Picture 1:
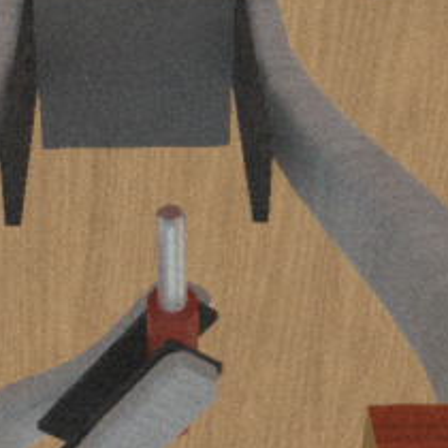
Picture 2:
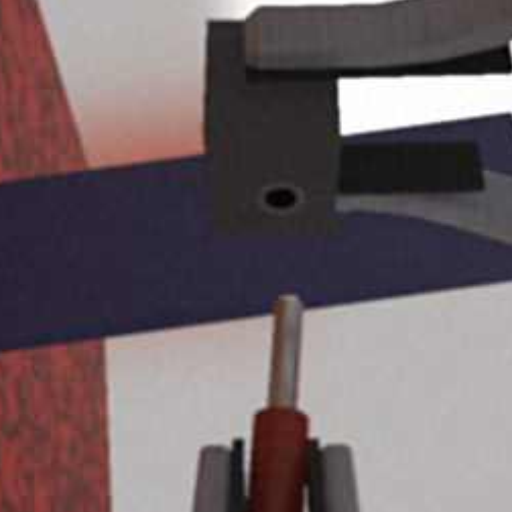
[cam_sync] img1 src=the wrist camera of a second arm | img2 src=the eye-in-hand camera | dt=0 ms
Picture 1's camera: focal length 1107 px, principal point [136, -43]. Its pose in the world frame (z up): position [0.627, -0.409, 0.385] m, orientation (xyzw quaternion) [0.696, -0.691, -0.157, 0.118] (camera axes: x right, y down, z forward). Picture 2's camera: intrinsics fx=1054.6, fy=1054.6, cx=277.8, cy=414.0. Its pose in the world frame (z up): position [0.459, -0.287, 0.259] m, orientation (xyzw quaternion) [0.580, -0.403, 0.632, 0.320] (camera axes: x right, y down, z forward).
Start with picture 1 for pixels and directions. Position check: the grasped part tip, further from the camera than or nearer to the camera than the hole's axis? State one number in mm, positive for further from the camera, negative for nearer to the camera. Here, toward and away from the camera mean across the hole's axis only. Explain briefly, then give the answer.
Picture 1: tip at [170, 212], hole at [154, 107]
Picture 2: tip at [289, 301], hole at [280, 198]
Let g be the gap along the axis, d the offset away from picture 1's camera, and s the offset to the right in picture 1
s ≈ 2.1 mm
In picture 1 it looks 13.7 mm out along the axis: 0.8 g - 0.6 d + 0.01 s = 13.7
In picture 2 it looks 1.1 mm across the axis (right is positive): -1.0 d + 0.02 s = 1.1
Solving: g = 16.3 mm, d = -1.1 mm
Answer: -1.1
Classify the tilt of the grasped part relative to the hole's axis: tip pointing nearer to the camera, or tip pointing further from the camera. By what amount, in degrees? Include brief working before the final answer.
Tip at [170, 212]
20 mm back along its center line: [172, 312]
If it were straight, that would be at [170, 320]
The difference has a component of 7.8 px further from the camera
At about 5.46 px/mm, that's 7.8 / 5.46 = 1.4 mm
Its back end leans asin(1.4 / 20) = 4° that way, so its tip points nearer to the camera
Answer: nearer, 4°
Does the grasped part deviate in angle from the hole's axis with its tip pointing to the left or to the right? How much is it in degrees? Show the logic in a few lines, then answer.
Tip at [170, 212]
20 mm back along its center line: [172, 312]
If it were straight, that would be at [170, 320]
The difference has a component of 2.8 px to the right
At about 7.1 px/mm, that's 2.8 / 7.1 = 0.4 mm
Its back end leans asin(0.4 / 20) = 1° that way, so its tip points to the left
Answer: left, 1°
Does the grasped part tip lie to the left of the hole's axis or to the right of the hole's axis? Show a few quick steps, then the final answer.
Tip at [170, 212], hole at [154, 107]
Gap along the axis ≈ 16.3 mm
Pushed straight in, it lands at [171, 112]
Its miss has a component of 16.7 px to the right
Scale that way ≈ 8.01 px/mm
Offset = 16.7 / 8.01 = 2.1 mm
Answer: right
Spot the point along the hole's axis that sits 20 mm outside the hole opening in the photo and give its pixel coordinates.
[155, 228]
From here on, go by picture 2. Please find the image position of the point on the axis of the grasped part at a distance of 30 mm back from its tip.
[275, 505]
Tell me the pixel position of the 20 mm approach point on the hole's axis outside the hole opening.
[282, 316]
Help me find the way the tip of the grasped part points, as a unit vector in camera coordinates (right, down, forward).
[0.06, -0.89, 0.45]
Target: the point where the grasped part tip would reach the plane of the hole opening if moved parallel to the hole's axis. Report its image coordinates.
[288, 207]
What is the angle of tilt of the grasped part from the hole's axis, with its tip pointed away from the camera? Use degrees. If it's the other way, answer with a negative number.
-1
